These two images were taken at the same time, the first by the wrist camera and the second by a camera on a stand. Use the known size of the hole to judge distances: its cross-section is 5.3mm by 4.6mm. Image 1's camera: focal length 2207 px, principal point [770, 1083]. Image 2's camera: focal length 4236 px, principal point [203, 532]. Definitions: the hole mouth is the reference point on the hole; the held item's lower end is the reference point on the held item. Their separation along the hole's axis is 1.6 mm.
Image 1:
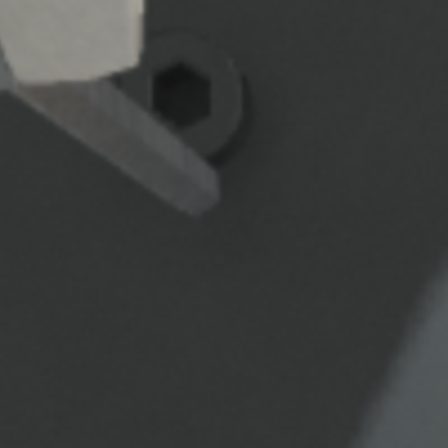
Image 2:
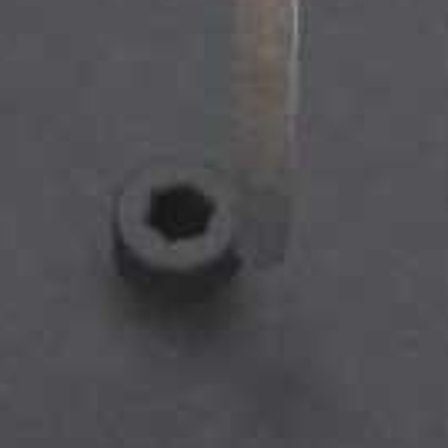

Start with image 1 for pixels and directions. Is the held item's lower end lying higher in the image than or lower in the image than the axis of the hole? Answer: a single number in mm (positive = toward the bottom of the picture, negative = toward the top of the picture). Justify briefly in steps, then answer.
Tip at [194, 188], hole at [179, 93]
Gap along the axis ≈ 1.6 mm
Pushed straight in, it lands at [198, 191]
Its miss has a component of 97.9 px toward the bottom of the picture
Scale that way ≈ 12.59 px/mm
Offset = 97.9 / 12.59 = 7.8 mm
Answer: 7.8
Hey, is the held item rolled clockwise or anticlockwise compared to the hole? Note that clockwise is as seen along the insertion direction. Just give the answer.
Anticlockwise
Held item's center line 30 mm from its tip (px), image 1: [98, 114]
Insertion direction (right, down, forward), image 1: [-0.04, -0.21, 0.98]
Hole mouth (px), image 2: [178, 211]
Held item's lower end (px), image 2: [263, 247]
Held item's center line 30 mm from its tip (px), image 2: [266, 30]
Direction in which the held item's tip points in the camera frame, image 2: [0.00, 0.45, 0.89]
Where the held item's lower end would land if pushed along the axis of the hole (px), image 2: [263, 258]
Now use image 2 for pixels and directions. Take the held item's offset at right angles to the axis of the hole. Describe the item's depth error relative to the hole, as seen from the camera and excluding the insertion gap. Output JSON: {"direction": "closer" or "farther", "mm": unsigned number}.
{"direction": "closer", "mm": 4.3}
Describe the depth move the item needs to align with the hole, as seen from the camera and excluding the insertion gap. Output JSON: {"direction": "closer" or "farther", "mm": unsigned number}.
{"direction": "farther", "mm": 4.3}
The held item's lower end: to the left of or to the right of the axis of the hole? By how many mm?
Right, 6.6 mm
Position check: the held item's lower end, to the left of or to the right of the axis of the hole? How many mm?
Right, 6.6 mm
